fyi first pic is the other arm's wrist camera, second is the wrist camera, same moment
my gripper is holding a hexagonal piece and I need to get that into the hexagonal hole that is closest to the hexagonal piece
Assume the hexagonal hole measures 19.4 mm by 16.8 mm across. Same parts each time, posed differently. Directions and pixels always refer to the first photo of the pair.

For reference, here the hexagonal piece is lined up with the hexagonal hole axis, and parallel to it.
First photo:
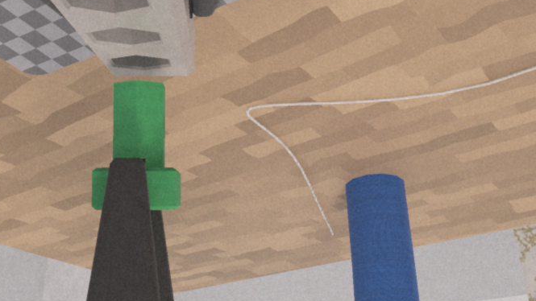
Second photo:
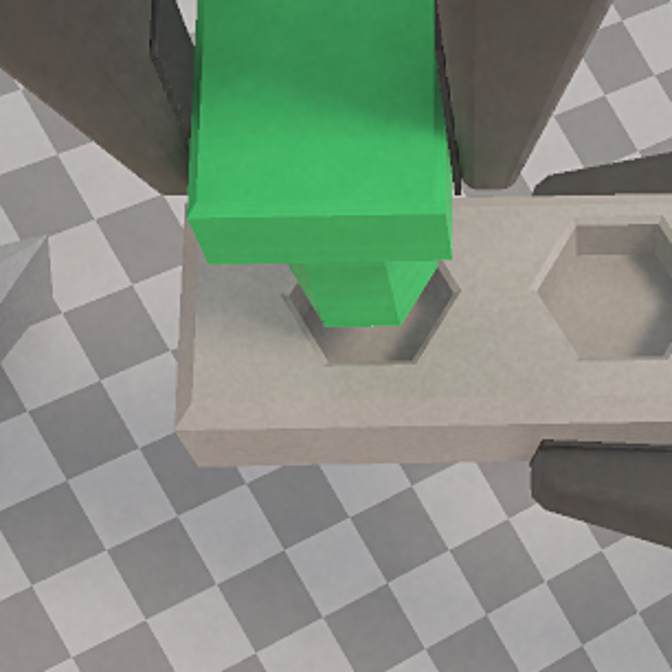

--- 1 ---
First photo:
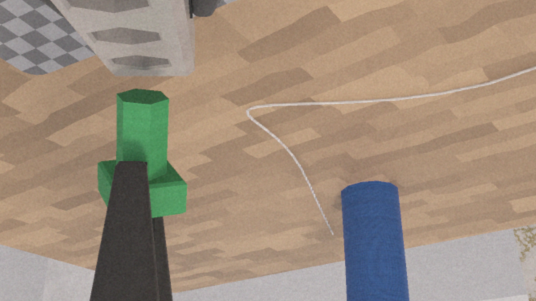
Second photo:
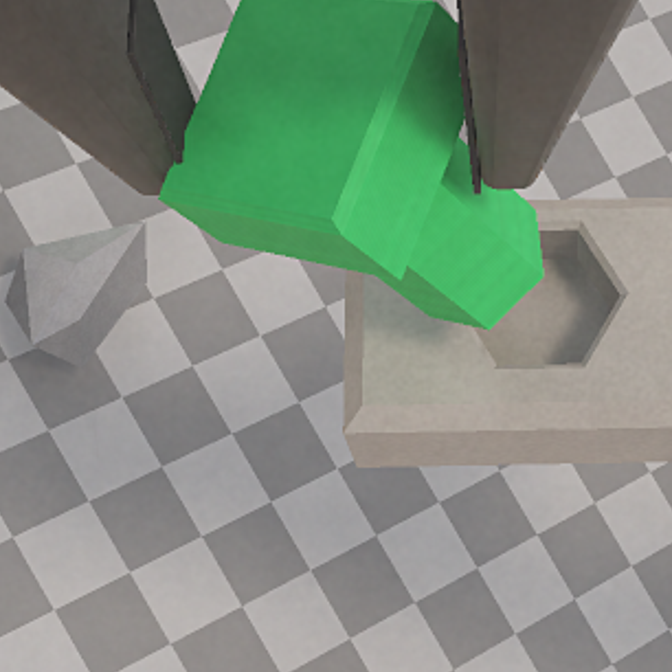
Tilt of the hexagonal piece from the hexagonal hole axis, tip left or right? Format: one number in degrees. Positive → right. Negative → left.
1
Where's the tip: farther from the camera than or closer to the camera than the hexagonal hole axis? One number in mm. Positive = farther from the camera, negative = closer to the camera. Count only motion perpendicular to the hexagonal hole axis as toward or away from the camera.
5.9
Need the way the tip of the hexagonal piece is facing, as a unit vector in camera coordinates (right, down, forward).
[0.06, -0.93, -0.37]

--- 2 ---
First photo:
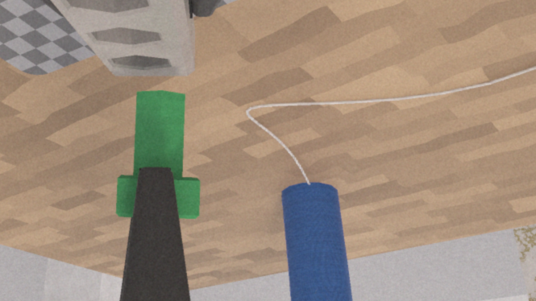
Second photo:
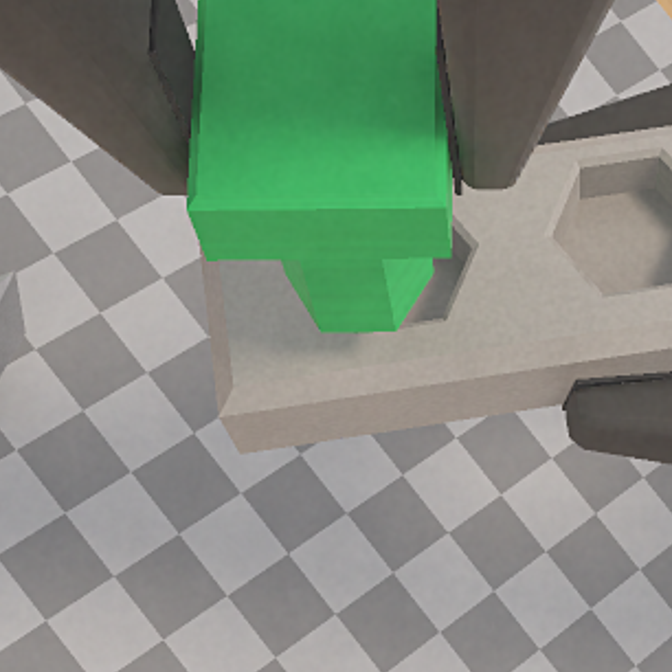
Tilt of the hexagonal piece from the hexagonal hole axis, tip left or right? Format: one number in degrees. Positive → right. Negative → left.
2
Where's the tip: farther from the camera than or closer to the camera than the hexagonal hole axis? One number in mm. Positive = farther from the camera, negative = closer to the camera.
2.8
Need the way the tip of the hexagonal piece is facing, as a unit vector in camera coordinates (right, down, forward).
[0.03, -0.99, 0.11]
